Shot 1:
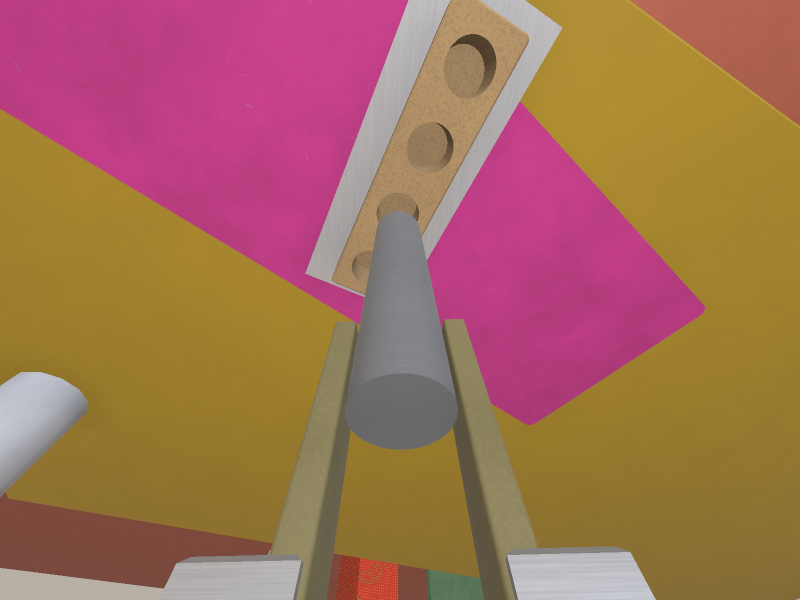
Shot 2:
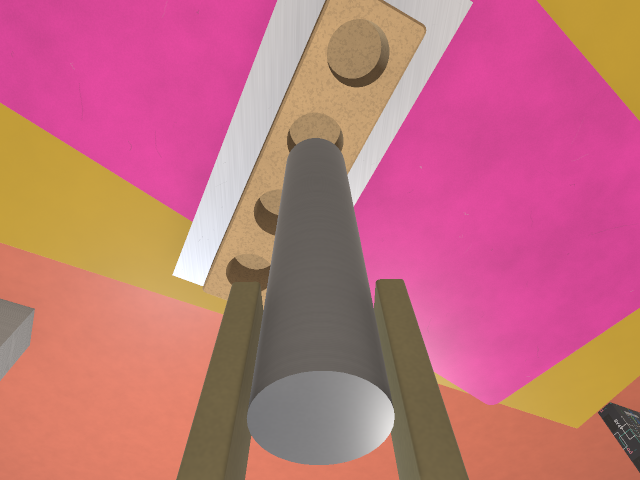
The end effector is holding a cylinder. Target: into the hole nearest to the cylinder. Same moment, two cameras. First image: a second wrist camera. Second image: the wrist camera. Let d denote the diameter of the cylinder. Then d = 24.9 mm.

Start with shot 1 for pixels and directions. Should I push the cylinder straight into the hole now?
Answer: Yes. It's lined up and straight, so guide it straight in.
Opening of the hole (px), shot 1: [397, 214]
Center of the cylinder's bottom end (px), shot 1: [398, 233]
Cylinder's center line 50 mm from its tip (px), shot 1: [398, 272]
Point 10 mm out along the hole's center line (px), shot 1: [397, 218]
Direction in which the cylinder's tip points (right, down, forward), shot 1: [-0.01, -0.49, 0.87]
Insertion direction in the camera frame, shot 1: [-0.02, -0.50, 0.87]
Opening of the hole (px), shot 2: [315, 141]
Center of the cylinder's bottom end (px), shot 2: [315, 166]
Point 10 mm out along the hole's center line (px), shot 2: [315, 147]
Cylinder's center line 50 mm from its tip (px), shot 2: [316, 222]
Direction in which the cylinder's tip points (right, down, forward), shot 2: [-0.02, -0.51, 0.86]
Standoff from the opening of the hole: 0.037 m
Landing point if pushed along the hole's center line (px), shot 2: [315, 141]
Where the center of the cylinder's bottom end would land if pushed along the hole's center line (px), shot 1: [397, 214]
